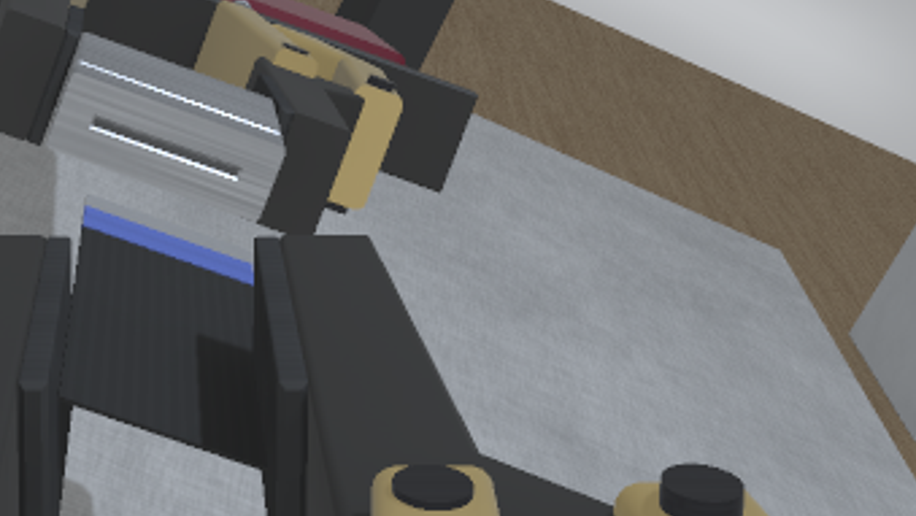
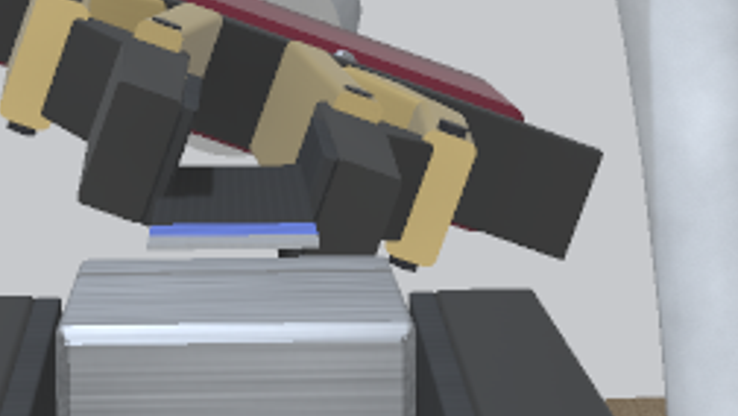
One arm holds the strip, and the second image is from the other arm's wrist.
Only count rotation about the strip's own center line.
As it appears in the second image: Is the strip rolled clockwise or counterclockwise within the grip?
Counterclockwise

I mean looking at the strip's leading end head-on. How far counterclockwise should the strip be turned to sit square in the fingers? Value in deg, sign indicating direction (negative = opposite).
-20
